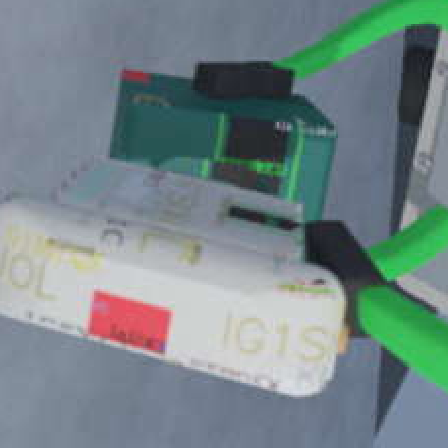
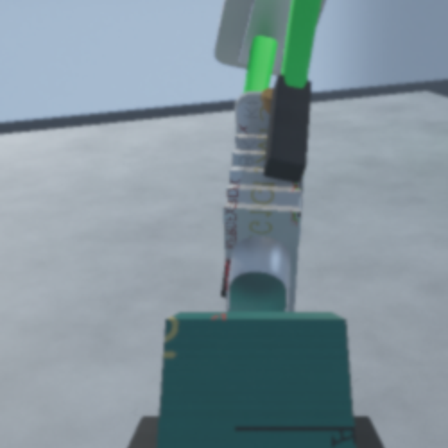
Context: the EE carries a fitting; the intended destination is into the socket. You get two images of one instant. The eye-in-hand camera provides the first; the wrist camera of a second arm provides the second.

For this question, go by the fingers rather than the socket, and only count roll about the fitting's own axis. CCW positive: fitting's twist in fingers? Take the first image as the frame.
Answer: -12°
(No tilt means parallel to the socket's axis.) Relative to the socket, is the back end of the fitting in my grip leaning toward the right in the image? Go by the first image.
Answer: No
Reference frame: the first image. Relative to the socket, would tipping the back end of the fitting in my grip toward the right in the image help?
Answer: Yes
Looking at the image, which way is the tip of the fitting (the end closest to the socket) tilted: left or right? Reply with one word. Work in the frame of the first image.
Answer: right
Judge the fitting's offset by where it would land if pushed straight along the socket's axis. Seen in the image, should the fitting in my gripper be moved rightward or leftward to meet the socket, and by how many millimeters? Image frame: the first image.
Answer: Rightward, 3.7 mm
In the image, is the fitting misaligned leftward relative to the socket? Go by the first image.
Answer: Yes
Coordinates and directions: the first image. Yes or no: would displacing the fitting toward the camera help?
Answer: No
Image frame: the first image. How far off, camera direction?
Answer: 5.5 mm too close to the camera.
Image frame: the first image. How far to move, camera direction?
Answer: 5.5 mm away from the camera.
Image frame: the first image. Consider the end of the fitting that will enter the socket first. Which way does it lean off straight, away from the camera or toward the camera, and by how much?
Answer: Away from the camera, 12°
